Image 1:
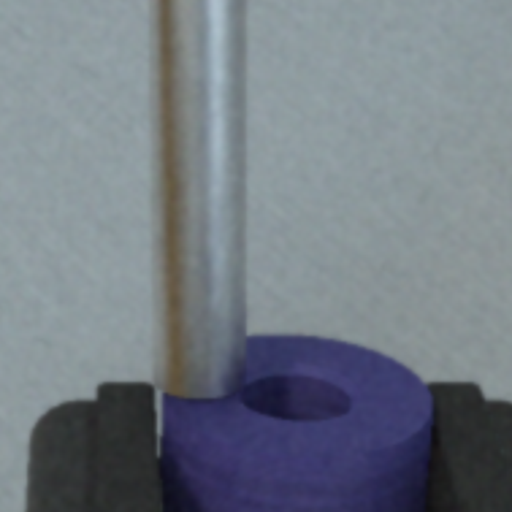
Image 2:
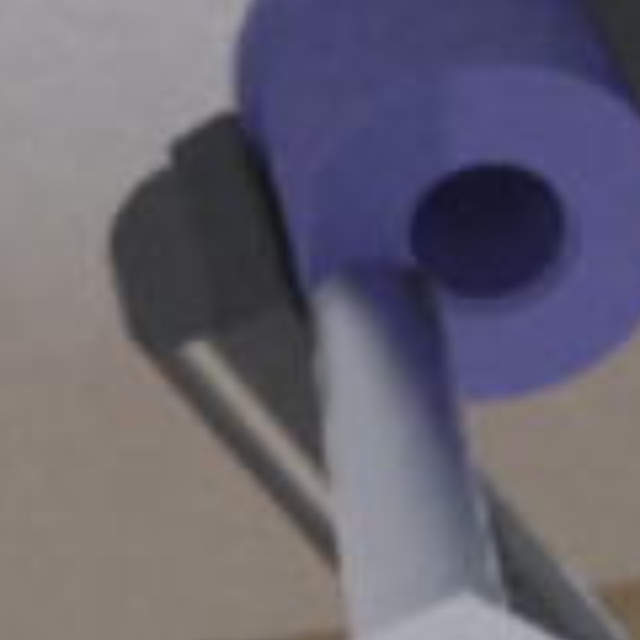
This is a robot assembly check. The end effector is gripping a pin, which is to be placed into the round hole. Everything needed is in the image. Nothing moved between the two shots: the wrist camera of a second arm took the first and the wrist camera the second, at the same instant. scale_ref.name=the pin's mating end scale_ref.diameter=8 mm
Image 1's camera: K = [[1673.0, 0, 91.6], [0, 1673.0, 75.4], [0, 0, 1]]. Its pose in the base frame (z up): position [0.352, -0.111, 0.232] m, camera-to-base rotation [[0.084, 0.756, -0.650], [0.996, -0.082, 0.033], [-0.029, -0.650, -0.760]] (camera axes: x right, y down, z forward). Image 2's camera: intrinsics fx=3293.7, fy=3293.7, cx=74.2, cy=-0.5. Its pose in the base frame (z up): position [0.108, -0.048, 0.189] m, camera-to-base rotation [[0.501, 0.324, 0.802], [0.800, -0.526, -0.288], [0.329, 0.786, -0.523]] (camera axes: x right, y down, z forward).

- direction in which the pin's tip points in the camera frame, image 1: [0.02, 0.98, 0.21]
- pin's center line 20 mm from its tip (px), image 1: (198, 159)
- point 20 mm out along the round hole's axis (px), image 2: (557, 424)
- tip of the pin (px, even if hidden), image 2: (373, 314)
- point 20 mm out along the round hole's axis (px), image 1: (307, 169)

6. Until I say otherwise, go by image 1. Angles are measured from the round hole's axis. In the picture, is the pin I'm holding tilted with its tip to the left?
No

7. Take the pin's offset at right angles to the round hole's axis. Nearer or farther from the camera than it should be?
nearer

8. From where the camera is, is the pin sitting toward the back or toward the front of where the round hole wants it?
front
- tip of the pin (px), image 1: (199, 386)
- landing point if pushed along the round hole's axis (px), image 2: (372, 310)
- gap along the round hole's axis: 0.4 mm
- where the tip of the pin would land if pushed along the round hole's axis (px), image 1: (199, 390)
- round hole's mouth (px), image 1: (296, 390)
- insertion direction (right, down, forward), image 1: [-0.01, 0.96, 0.28]
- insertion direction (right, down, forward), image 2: [-0.07, -0.43, 0.90]

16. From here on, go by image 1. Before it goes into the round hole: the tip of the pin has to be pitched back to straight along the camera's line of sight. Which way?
Away from the lens
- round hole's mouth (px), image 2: (490, 238)
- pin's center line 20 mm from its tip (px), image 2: (406, 495)

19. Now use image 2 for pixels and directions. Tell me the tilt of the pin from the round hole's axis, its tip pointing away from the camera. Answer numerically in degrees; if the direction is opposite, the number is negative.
3.0

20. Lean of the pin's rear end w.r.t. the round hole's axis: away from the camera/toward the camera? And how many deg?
3.0 deg toward

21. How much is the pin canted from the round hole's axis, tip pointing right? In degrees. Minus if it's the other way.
2.8

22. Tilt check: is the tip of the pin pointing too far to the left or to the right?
right
